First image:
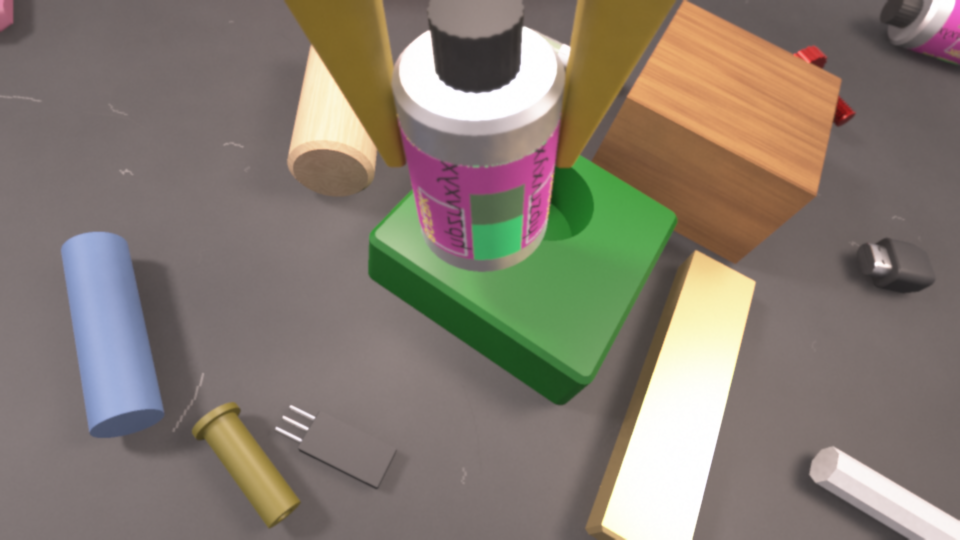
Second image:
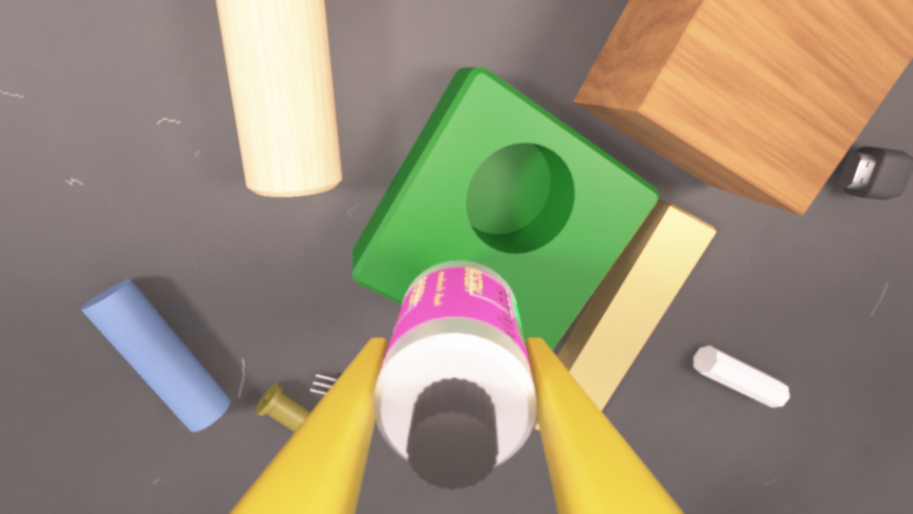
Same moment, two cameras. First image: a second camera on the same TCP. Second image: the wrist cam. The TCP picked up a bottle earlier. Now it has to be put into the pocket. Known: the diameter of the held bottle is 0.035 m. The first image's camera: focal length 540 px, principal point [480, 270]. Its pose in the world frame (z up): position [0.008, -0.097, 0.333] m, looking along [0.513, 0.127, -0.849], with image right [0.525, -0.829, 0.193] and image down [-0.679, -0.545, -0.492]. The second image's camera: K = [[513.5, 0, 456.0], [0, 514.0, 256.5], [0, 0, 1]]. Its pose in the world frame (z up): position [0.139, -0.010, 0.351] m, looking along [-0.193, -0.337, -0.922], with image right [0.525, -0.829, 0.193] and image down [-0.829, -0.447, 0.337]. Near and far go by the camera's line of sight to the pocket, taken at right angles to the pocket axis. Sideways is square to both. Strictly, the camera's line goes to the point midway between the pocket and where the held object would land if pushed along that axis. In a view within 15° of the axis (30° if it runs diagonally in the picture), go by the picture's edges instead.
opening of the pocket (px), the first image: [542, 195]
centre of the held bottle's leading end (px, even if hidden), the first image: [483, 222]
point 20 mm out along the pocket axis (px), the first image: [560, 156]
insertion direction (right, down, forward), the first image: [-0.19, 0.49, 0.85]
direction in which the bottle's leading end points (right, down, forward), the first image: [0.03, 0.53, 0.85]
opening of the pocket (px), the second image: [521, 200]
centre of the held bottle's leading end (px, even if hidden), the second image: [459, 312]
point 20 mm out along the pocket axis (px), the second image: [542, 216]
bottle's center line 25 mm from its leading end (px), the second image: [457, 352]
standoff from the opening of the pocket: 20.4 mm
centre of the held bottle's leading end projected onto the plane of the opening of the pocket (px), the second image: [447, 286]
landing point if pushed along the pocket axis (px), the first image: [470, 259]

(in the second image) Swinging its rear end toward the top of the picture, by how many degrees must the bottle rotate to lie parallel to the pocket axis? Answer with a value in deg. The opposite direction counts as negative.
-2.1

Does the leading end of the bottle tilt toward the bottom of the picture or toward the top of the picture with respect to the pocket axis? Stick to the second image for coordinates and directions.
down

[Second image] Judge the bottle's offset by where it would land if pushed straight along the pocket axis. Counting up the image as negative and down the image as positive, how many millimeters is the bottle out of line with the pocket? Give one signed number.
+29.1 mm

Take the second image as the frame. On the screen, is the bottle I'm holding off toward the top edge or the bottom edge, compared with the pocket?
bottom

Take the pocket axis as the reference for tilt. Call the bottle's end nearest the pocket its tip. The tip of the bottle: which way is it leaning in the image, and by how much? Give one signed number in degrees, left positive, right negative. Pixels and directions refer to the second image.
-12.8°

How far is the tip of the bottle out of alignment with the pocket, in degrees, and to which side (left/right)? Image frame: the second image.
12.8 degrees, right

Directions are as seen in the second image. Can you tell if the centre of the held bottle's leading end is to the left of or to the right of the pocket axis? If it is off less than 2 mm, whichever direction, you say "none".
left

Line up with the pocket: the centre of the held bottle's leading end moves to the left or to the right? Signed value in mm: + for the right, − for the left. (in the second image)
25.0
